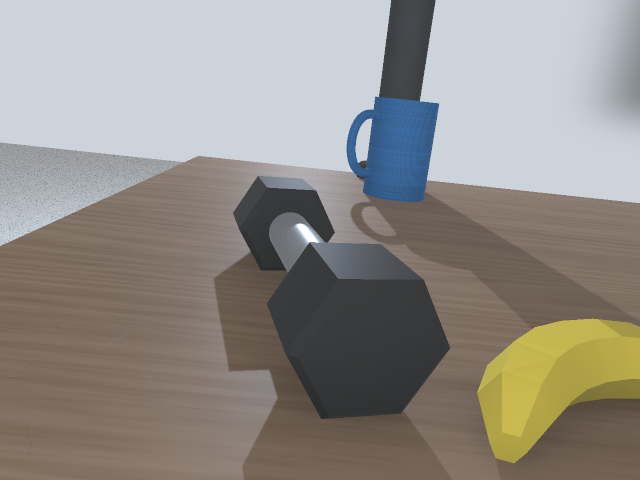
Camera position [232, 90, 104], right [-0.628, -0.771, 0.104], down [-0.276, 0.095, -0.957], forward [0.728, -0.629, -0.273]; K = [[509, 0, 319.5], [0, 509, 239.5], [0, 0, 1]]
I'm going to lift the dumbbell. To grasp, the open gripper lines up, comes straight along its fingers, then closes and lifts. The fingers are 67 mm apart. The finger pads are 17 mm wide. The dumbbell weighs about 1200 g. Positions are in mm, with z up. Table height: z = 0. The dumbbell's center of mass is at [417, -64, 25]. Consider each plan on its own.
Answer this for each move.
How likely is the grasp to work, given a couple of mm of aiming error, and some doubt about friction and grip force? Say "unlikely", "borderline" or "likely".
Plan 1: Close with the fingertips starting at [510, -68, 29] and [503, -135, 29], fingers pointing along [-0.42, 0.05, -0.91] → unlikely
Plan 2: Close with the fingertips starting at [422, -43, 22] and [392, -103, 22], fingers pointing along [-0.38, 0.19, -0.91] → likely
